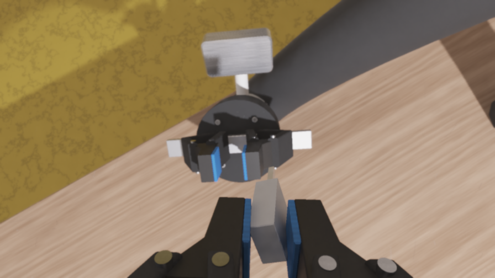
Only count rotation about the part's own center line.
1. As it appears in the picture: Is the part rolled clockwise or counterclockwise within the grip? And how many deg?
Counterclockwise, 19°
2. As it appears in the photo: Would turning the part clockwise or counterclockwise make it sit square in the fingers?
Clockwise
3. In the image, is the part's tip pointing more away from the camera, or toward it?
Away
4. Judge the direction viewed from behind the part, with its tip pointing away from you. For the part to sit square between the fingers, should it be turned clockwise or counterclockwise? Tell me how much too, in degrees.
Clockwise, 19°
